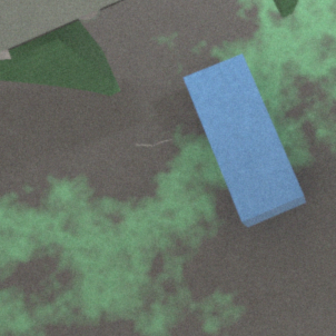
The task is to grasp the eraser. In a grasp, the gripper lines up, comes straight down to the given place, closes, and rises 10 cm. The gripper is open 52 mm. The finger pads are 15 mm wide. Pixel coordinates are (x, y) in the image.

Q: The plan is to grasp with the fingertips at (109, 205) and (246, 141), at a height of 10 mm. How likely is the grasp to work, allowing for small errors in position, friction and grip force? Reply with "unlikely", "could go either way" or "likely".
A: unlikely
